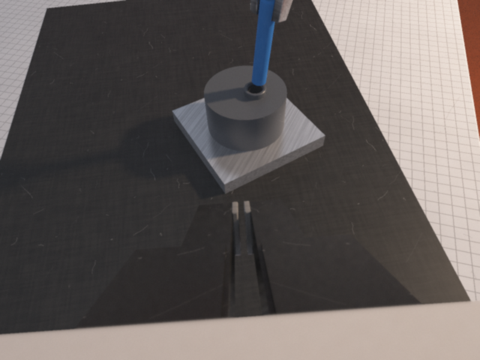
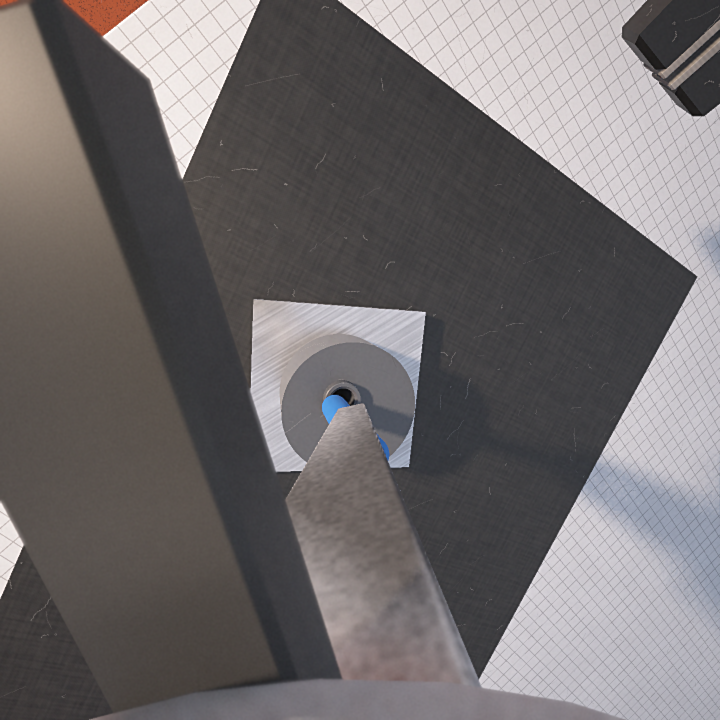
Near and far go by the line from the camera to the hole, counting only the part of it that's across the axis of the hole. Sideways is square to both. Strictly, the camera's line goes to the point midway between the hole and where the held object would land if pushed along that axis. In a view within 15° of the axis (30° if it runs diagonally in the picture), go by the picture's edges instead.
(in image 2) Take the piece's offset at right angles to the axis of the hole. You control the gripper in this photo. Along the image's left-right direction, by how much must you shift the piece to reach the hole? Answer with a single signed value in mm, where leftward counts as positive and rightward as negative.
-4.9 mm
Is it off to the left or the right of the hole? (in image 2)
left
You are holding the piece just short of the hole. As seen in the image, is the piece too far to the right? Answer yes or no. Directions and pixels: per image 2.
No
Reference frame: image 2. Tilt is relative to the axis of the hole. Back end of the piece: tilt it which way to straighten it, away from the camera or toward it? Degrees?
Away from the camera, 6°
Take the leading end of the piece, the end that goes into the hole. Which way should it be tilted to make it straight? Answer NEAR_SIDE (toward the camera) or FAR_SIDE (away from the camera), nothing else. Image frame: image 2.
NEAR_SIDE
